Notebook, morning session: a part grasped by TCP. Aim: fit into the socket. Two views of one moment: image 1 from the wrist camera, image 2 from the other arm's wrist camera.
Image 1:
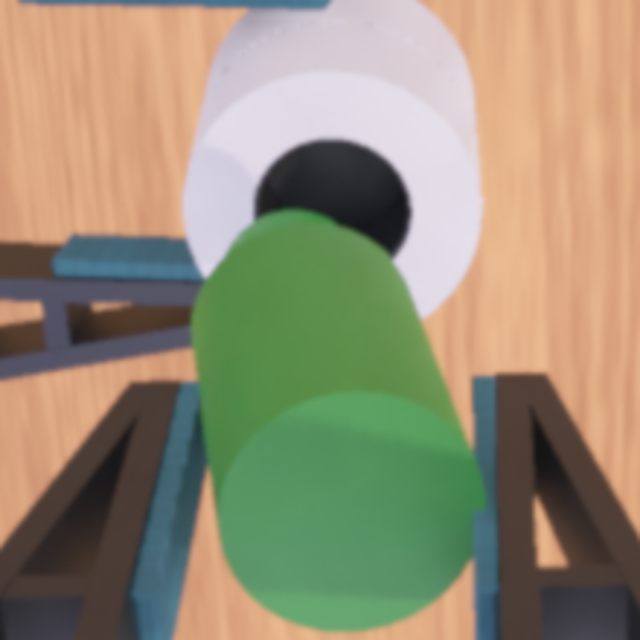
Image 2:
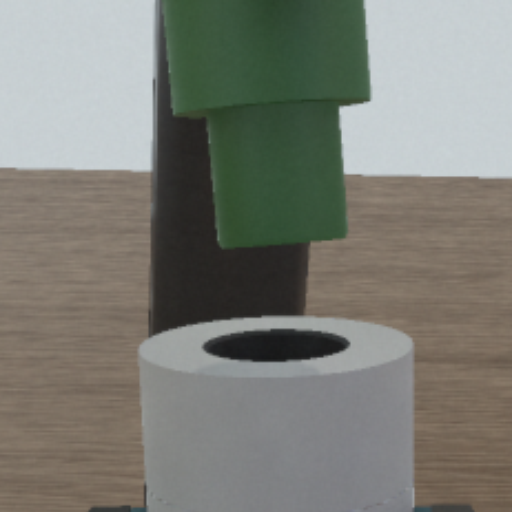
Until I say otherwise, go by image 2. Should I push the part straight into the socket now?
Not yet. Tilt the part's back end 3° right and 8° toward the camera, pivoting on its tip. Move the part 0.9 mm left and 3.1 mm away from the camera. Then push it straight in.
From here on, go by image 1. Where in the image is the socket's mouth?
[332, 212]
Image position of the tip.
[290, 275]
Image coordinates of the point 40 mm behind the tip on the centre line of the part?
[350, 506]
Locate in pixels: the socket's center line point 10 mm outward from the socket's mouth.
[328, 264]
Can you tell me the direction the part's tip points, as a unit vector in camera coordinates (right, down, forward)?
[-0.16, -0.41, 0.90]
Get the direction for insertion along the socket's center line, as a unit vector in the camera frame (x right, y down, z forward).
[-0.02, -0.48, 0.88]
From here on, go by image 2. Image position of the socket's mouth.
[276, 344]
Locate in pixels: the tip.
[283, 243]
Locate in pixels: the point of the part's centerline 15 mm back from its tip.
[268, 59]
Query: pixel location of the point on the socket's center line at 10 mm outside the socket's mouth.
[273, 230]
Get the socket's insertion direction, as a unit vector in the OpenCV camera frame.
[0.01, 0.94, 0.34]
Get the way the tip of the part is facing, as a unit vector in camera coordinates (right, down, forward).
[0.08, 0.98, 0.20]
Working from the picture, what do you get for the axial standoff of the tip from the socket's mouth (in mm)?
9.4 mm
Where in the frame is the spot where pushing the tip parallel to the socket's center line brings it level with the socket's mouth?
[286, 352]
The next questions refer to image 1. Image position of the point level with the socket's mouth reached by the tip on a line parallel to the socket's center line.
[296, 226]
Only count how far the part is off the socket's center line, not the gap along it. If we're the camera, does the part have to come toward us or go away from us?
toward us
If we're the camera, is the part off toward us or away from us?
away from us
